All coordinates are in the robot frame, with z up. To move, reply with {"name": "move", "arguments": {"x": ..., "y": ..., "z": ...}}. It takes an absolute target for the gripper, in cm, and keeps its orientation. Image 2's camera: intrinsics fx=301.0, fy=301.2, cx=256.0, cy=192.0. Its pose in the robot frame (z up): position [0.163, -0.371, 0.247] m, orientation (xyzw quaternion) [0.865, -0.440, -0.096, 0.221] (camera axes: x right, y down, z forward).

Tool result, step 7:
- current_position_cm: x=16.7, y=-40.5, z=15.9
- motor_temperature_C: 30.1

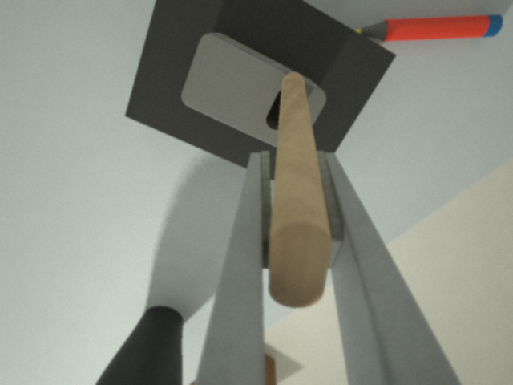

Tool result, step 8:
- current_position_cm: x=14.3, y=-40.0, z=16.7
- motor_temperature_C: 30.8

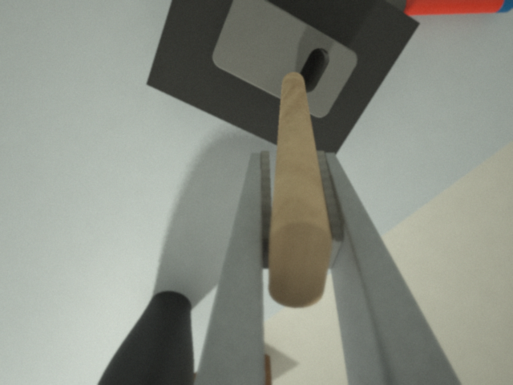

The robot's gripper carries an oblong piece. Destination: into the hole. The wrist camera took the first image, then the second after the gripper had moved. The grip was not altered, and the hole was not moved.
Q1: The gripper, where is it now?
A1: x=14.3, y=-40.0, z=16.7
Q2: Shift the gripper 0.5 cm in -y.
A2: {"name": "move", "arguments": {"x": 14.3, "y": -40.5, "z": 16.7}}
